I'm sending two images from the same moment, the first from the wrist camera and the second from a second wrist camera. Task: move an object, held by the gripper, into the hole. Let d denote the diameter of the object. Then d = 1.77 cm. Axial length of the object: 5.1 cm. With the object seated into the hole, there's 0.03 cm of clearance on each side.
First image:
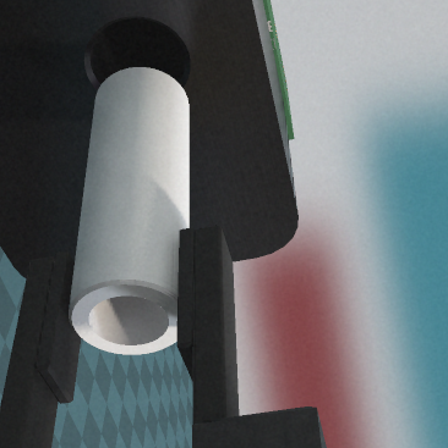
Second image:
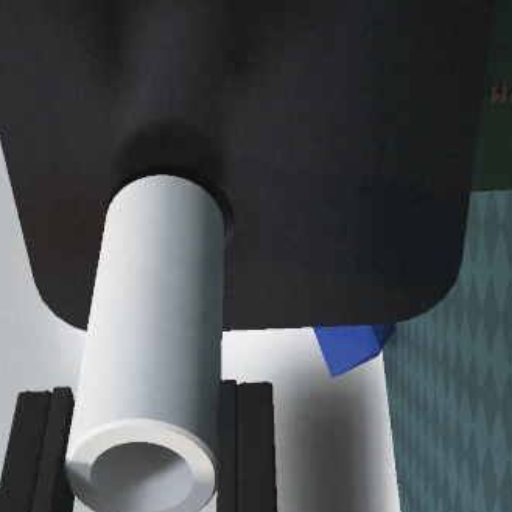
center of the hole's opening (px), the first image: (137, 64)
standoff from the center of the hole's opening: 8.1 mm
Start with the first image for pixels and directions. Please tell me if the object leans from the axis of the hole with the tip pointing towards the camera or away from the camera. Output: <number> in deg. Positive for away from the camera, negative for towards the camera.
0
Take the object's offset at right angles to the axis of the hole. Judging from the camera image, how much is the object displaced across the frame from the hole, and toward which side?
1.4 mm toward the right
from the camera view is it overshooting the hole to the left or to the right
to the right
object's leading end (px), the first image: (142, 107)
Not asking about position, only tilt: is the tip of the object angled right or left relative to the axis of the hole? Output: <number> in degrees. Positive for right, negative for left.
0
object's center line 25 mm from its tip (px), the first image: (136, 198)
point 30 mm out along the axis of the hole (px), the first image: (130, 168)
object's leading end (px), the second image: (165, 228)
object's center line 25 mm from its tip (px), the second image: (155, 332)
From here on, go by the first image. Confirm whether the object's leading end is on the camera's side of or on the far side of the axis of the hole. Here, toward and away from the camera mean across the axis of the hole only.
far side
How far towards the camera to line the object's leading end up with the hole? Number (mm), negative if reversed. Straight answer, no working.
+3.8
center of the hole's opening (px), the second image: (170, 221)
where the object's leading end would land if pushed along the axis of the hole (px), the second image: (167, 199)
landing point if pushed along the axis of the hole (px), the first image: (143, 82)
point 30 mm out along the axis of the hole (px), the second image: (159, 341)
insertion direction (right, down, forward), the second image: [0.00, -0.71, 0.70]
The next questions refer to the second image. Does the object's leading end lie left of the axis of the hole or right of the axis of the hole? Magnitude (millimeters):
0.7 mm left
